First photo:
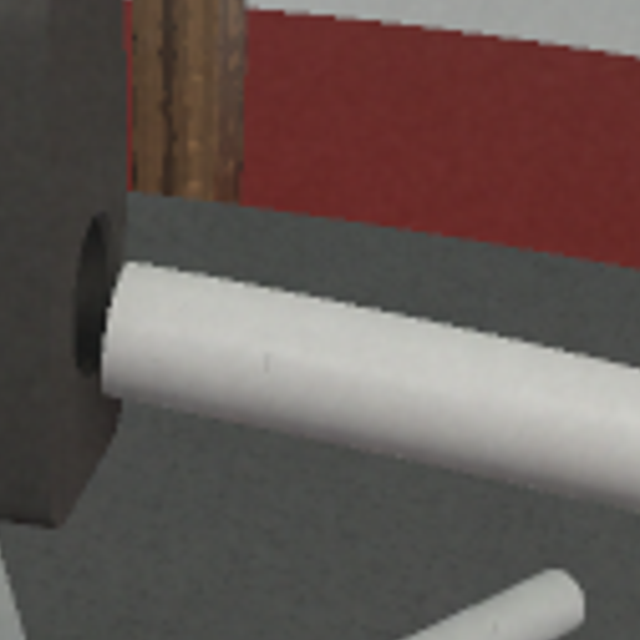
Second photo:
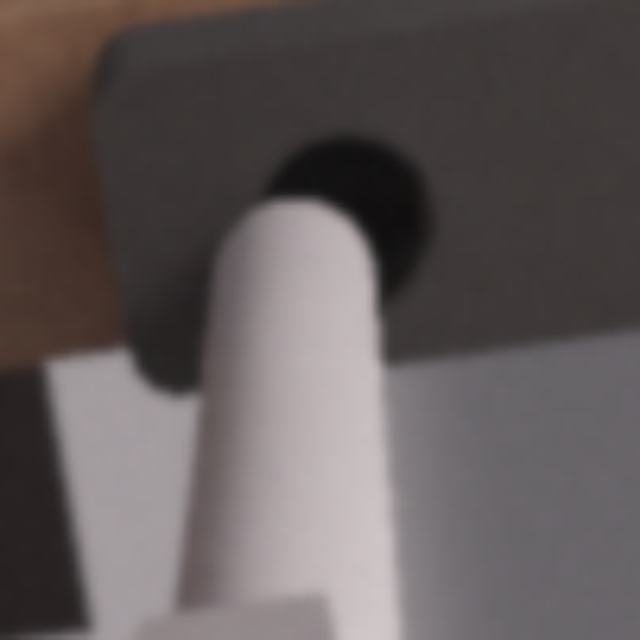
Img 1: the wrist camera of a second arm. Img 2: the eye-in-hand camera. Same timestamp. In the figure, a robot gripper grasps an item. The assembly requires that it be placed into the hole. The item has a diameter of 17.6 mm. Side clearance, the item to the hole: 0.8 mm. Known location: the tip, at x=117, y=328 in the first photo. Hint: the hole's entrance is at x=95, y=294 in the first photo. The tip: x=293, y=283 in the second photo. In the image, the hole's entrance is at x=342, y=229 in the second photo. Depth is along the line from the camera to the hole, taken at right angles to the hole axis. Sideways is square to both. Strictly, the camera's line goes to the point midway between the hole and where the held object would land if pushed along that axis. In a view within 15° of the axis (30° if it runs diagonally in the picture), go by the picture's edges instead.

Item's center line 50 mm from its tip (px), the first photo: x=500, y=408
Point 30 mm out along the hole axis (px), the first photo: x=334, y=323
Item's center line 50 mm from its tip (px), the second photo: x=289, y=451
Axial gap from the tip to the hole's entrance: 1.9 mm
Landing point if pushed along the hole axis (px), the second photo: x=291, y=278
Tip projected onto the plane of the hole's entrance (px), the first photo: x=103, y=326

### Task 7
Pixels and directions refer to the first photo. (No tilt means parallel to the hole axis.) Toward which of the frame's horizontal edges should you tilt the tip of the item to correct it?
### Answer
Toward the bottom edge

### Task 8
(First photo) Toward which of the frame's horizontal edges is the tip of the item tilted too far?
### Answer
Toward the top edge

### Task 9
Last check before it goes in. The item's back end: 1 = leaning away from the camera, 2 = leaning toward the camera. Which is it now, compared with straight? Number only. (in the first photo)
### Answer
1

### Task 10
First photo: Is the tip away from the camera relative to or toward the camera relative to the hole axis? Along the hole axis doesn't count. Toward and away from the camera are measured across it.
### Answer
Away

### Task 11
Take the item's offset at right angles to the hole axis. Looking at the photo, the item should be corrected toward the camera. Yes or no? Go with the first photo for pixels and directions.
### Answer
Yes

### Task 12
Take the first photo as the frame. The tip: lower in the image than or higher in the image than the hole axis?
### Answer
Lower

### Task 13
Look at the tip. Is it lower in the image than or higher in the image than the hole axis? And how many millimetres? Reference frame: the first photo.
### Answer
Lower, 4.0 mm
